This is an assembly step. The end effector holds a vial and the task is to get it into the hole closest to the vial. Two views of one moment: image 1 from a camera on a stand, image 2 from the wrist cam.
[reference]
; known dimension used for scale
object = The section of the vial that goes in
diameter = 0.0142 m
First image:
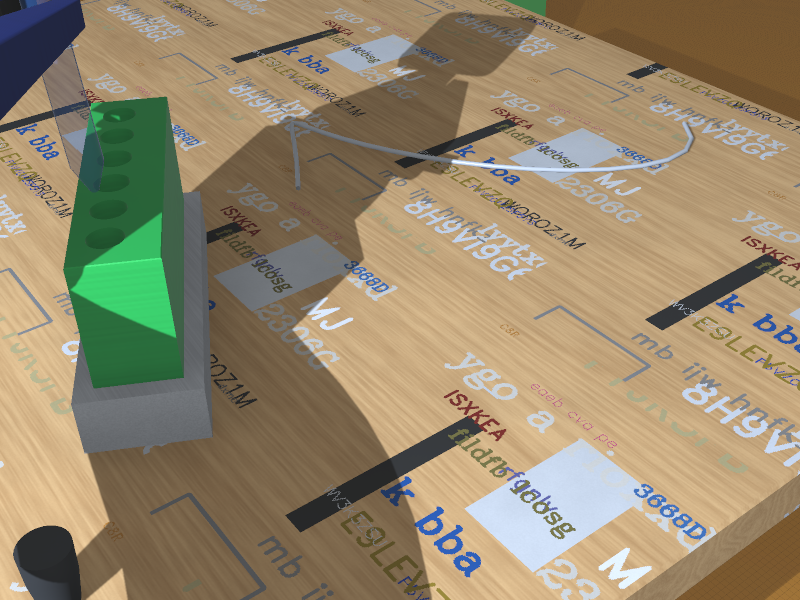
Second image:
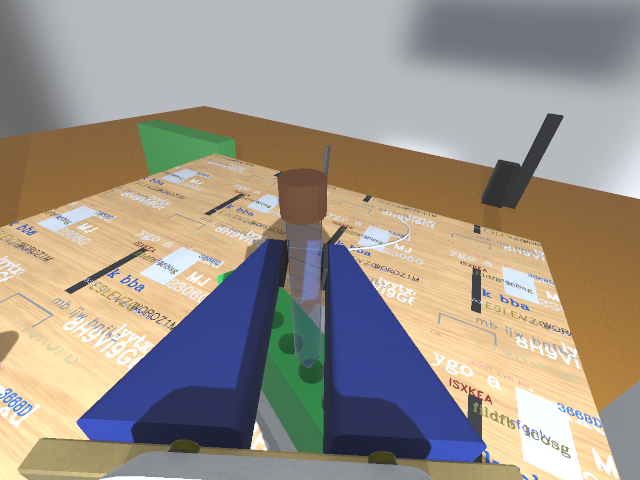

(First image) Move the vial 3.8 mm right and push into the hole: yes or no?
No. Tilt the vial's top 3 degrees right and 4 degrees towards the camera, pivoting on its tip. Then make that move, and slide it straight in.
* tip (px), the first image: (95, 190)
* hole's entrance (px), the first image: (108, 209)
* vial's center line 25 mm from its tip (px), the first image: (79, 136)
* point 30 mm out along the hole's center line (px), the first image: (95, 146)
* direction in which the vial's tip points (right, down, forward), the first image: [0.10, 0.83, 0.55]
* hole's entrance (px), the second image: (311, 370)
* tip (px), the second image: (308, 365)
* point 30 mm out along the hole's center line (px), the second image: (315, 339)
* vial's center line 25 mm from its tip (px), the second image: (307, 337)
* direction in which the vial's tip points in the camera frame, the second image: [0.00, 0.83, 0.56]
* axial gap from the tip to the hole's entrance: 10.2 mm
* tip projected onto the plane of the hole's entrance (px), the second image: (307, 374)
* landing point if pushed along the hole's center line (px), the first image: (99, 211)
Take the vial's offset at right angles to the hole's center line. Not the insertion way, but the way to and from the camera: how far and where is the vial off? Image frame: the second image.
3.1 mm too close to the camera
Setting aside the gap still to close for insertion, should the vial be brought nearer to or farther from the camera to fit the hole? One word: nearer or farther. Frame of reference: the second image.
farther
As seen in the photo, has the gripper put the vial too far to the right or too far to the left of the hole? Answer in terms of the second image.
It has put it too far to the left.
